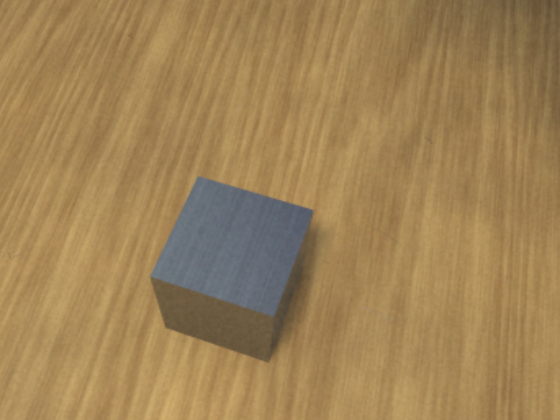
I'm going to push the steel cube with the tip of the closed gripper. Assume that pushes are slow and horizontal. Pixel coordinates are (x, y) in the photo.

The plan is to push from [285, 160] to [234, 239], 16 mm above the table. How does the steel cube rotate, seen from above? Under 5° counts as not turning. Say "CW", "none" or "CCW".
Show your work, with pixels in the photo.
In the photo, it goes mostly down.
The center of mass is at [234, 272].
The push's line passes left of the center of mass.
Pushing down, left of the center of mass, turns it counterclockwise.
Answer: CCW
